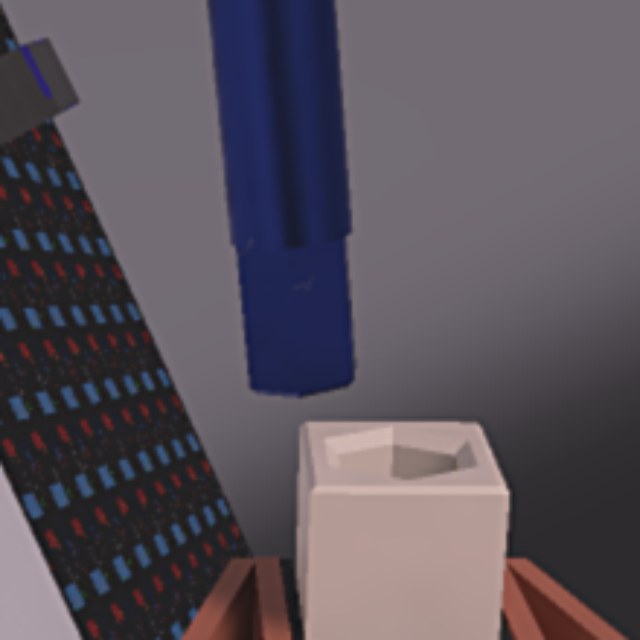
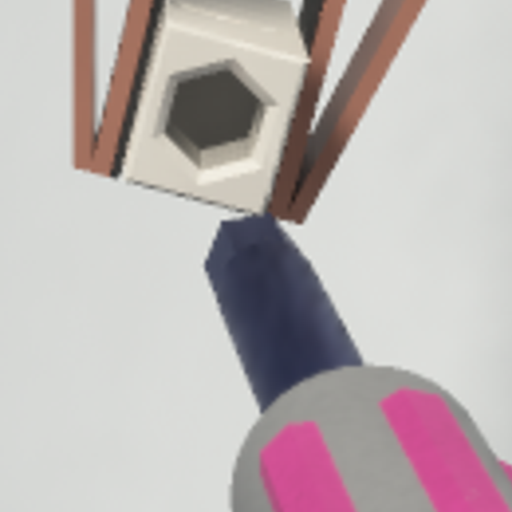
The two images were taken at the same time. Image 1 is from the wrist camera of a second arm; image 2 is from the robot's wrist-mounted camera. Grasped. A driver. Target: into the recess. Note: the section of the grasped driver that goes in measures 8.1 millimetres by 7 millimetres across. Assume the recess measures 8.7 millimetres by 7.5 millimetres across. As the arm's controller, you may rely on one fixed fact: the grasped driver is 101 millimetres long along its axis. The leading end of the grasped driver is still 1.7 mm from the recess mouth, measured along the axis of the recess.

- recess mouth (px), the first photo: (399, 452)
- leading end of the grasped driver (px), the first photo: (303, 383)
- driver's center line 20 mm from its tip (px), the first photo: (277, 79)
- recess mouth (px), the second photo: (215, 122)
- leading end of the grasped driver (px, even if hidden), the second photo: (250, 256)
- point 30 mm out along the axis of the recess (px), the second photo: (222, 200)
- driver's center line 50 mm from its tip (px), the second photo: (351, 470)
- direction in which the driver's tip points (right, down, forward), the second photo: [-0.10, -0.41, 0.91]
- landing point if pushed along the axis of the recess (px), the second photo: (250, 251)
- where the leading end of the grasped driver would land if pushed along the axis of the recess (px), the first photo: (303, 407)
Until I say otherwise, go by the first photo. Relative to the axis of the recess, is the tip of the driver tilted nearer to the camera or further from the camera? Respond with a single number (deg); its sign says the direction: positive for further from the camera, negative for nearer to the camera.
0
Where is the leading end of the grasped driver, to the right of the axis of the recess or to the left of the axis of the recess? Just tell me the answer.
left
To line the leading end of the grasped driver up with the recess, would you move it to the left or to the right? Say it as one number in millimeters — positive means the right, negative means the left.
6.4
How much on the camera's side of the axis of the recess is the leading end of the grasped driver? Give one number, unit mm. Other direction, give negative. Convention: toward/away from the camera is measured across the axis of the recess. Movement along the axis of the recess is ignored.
-9.1
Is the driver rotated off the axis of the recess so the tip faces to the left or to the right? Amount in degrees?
right, 6 deg
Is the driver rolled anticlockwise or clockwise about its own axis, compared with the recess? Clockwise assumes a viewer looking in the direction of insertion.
clockwise
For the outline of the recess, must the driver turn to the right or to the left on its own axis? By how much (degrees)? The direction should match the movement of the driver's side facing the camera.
right, 6 deg
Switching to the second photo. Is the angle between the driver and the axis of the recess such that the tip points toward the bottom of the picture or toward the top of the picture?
up
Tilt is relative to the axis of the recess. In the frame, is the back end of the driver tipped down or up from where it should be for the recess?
down
